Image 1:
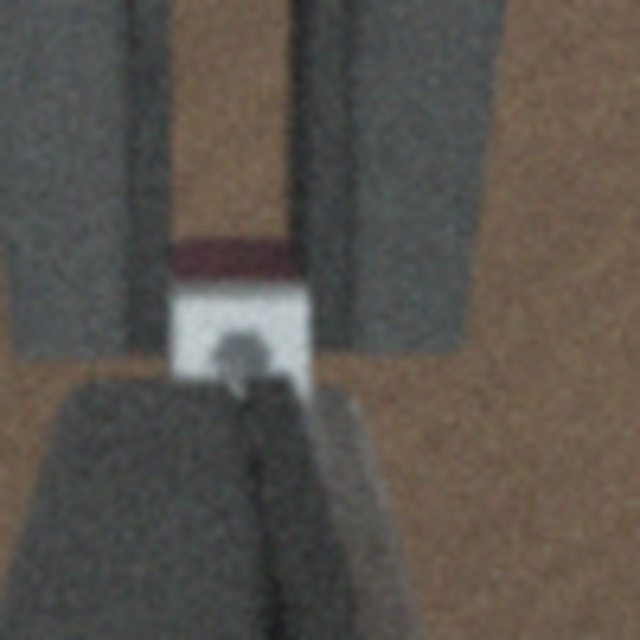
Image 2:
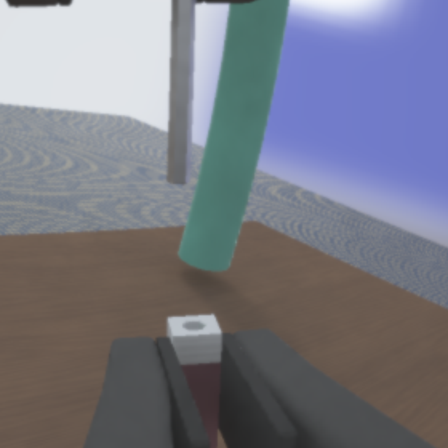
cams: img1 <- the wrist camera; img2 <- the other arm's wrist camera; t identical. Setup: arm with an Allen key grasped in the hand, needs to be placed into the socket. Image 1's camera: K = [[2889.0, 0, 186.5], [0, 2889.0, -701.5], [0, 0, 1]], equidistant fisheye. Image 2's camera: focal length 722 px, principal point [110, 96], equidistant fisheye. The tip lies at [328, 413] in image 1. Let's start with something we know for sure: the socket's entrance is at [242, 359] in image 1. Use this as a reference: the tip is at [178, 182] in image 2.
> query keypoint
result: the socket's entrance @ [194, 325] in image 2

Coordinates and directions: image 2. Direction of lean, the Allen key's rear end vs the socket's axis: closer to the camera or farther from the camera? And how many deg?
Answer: 0°
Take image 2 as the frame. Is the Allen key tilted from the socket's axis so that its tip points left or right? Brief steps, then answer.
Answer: Tip at [178, 182]
20 mm back along its center line: [182, 52]
If it were straight, that would be at [177, 52]
The difference has a component of 5.2 px right
At about 6.65 px/mm, that's 5.2 / 6.65 = 0.8 mm
Its rear end leans asin(0.8 / 20) = 2° that way, so its tip points left
So: Left
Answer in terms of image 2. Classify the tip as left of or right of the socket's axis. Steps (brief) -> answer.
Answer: Tip at [178, 182], socket at [194, 325]
Gap along the axis ≈ 25.6 mm
Pushed straight in, it lands at [178, 331]
Its miss has a component of 15.7 px left
Scale that way ≈ 6.03 px/mm
Offset = 15.7 / 6.03 = 2.6 mm
So: Left
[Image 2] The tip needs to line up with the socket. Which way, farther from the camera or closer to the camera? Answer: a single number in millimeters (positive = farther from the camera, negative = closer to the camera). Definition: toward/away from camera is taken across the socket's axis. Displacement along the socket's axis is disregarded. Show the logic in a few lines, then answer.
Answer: Image 2: tip at [178, 182], socket at [194, 325]
Image 1: tip at [328, 413], socket at [242, 359]
Let g be the gap along the axis, d the offset away from image 2's camera, and s the offset to the right in image 2
s ≈ -2.6 mm
In image 2 it looks 21.9 mm out along the axis: 0.9 g + 0.43 d + 0.01 s = 21.9
In image 1 it looks 4.1 mm out along the axis: 0.21 g + 0.89 d - 0.4 s = 4.1
Solving: g = 25.6 mm, d = -2.6 mm
So: 2.6
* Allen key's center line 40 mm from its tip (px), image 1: [379, 637]
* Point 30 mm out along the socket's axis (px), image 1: [277, 475]
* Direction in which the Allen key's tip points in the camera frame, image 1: [0.00, 0.16, 0.99]
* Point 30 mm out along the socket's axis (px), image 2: [195, 150]
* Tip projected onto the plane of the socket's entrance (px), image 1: [290, 323]
